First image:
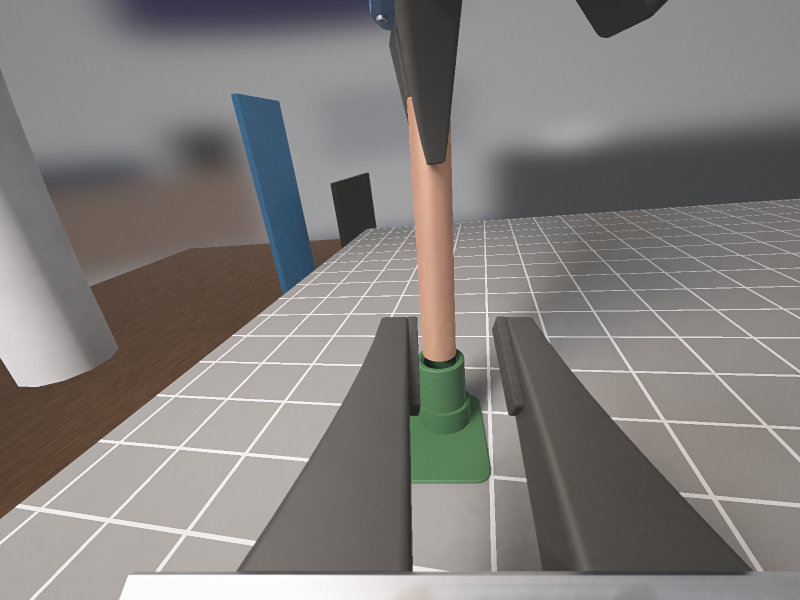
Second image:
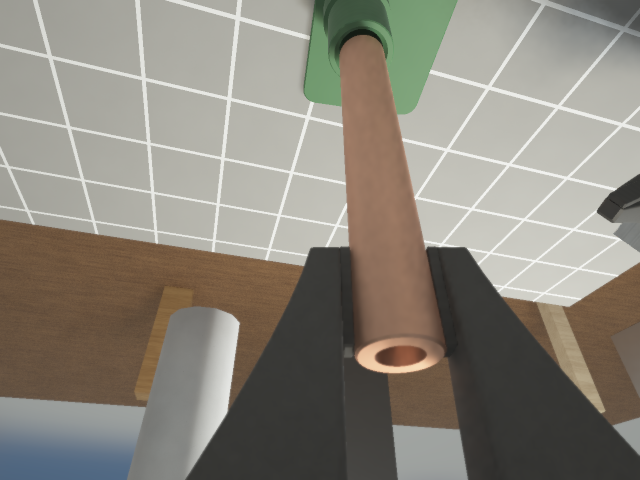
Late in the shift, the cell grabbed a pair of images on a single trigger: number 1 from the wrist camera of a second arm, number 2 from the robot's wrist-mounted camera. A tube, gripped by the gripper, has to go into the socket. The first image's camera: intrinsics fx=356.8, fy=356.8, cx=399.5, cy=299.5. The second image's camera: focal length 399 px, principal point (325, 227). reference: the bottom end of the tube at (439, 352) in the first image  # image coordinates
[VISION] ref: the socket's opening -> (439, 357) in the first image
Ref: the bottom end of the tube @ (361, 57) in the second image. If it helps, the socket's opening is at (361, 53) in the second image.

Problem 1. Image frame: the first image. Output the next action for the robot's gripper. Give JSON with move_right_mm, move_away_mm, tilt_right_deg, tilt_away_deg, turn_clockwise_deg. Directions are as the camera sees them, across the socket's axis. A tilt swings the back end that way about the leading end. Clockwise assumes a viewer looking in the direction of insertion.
{"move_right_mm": 0.0, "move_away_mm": 0.1, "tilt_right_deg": -2, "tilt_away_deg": 0, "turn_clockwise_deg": 0}
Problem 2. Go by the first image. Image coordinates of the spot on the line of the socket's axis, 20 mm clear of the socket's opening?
(437, 325)
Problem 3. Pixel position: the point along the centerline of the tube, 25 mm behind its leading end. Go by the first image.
(437, 311)
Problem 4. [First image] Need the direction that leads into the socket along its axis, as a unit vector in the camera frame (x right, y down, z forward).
[0.11, 0.91, 0.39]
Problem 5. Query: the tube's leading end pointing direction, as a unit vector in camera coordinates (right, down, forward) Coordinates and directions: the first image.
[0.08, 0.92, 0.39]
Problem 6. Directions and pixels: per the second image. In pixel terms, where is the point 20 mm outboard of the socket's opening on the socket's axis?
(364, 80)
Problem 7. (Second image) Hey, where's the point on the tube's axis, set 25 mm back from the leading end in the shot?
(365, 90)
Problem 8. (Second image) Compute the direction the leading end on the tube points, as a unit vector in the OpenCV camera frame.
[0.00, -0.76, 0.66]
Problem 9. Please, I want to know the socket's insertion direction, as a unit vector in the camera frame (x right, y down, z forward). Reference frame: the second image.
[0.00, -0.78, 0.63]
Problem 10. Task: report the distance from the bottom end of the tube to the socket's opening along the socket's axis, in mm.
3.4
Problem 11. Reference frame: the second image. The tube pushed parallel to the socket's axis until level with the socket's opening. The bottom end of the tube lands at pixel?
(361, 53)
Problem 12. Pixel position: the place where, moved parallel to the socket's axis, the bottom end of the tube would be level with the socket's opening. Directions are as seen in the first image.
(439, 357)
